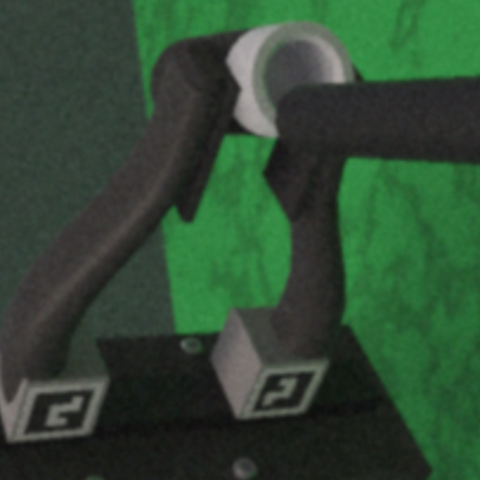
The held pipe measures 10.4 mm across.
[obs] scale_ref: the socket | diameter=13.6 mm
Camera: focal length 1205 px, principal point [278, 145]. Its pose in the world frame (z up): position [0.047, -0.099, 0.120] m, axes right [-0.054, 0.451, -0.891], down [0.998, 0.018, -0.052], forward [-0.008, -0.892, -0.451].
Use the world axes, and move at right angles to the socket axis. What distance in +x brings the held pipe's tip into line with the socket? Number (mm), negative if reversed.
-8

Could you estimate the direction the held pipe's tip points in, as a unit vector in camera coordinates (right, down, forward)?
[-0.47, -0.02, 0.88]

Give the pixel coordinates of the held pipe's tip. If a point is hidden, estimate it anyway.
[306, 120]

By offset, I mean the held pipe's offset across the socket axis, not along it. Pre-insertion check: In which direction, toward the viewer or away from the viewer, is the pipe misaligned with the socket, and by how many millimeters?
Toward the viewer, 15 mm

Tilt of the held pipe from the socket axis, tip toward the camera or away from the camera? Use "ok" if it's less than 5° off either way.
ok

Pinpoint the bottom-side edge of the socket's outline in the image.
[305, 119]

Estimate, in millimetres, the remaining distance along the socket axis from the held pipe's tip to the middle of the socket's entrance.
28 mm

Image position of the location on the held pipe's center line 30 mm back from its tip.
[426, 120]

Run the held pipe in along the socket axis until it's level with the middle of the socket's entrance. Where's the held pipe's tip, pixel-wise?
[223, 120]

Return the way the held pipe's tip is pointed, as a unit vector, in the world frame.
[0.00, -1.00, 0.02]

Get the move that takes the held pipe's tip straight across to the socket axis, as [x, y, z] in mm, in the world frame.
[-7.9, -0.3, -14.7]

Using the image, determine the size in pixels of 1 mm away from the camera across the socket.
5.1

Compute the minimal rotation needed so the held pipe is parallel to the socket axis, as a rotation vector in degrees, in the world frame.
[0, 0, 0]

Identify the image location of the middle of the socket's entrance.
[303, 79]
